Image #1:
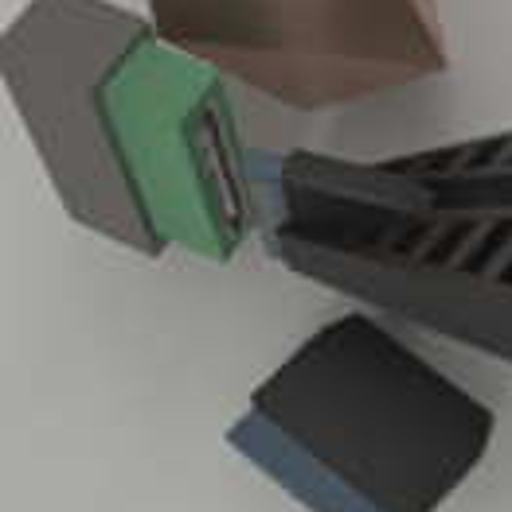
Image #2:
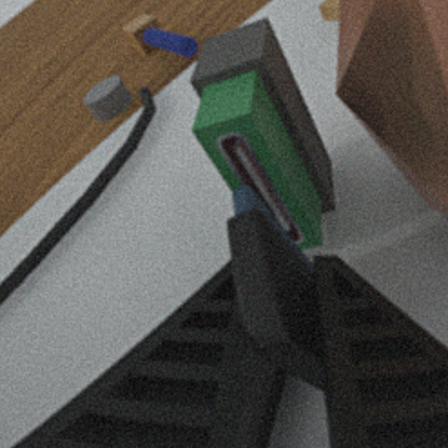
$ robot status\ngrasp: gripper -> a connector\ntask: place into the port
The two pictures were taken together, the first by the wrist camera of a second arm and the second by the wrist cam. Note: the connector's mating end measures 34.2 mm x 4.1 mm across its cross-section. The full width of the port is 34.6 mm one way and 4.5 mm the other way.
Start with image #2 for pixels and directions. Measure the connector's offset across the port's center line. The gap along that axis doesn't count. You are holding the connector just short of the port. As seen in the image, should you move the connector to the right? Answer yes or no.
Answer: No

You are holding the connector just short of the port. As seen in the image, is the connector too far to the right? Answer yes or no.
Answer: Yes

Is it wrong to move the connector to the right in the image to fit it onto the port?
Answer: Yes

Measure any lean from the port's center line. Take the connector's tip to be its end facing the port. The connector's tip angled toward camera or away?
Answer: away

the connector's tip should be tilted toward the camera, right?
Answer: yes

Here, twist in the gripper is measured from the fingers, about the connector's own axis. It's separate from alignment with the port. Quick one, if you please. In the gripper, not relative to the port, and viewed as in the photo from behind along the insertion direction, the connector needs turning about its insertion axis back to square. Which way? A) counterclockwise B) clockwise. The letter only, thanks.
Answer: B

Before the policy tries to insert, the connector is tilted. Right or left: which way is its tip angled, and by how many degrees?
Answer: Left, 12 degrees

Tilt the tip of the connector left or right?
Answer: Right

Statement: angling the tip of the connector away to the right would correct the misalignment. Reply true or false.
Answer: true

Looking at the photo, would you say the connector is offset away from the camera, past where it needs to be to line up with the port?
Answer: Yes

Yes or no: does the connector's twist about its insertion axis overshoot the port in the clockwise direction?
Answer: No

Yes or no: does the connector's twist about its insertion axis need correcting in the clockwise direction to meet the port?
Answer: Yes
